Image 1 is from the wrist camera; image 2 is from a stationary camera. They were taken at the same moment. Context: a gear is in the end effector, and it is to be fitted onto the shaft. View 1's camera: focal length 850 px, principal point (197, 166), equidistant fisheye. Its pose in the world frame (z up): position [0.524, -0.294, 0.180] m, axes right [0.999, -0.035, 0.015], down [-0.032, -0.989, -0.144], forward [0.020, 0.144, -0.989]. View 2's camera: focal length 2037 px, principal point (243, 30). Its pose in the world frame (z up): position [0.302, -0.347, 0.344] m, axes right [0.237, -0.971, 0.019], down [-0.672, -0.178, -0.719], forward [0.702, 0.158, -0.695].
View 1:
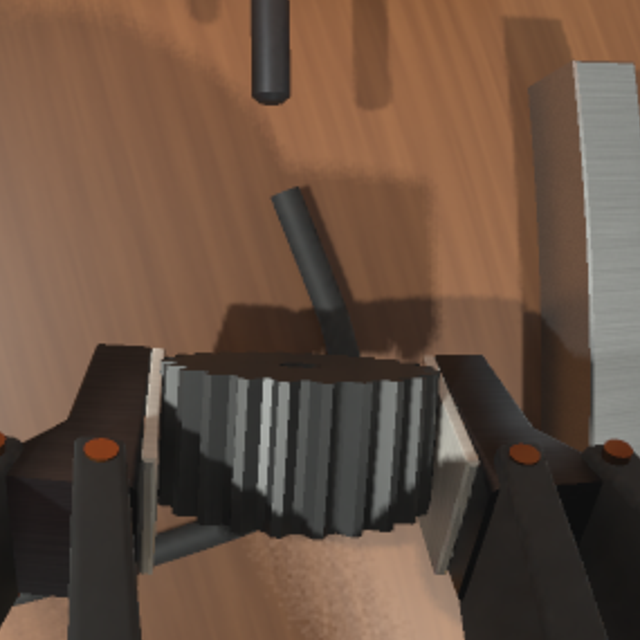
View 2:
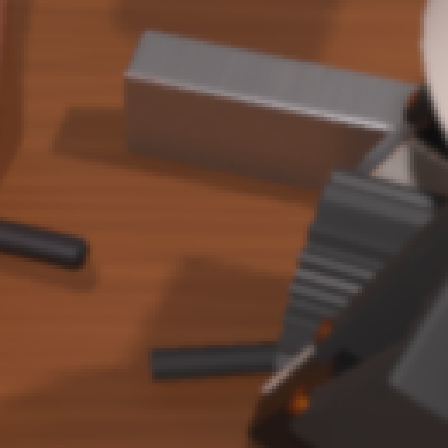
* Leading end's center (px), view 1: (300, 365)
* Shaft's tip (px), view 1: (271, 102)
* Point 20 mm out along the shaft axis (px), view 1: (272, 223)
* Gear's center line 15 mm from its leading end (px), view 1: (295, 457)
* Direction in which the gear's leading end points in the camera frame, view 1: [0.05, -0.99, 0.12]
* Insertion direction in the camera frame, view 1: [0.01, -0.99, 0.14]
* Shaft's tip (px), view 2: (85, 255)
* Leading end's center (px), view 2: (309, 280)
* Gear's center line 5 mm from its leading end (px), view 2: (334, 288)
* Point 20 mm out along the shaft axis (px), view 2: (185, 279)
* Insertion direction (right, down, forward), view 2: [-0.96, -0.20, 0.19]
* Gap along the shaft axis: 43 mm
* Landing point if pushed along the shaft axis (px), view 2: (92, 229)
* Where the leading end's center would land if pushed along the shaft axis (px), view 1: (298, 99)

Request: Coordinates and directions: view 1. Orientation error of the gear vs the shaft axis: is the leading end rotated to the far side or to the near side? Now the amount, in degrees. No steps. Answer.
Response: 1° to the near side

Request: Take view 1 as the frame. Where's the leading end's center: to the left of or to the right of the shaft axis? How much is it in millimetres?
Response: 5 mm right

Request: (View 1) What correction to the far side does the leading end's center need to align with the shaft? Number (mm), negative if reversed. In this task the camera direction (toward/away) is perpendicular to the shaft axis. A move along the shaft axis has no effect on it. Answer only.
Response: 2

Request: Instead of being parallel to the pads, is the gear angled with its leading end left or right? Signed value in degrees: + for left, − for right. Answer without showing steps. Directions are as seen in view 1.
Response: 0
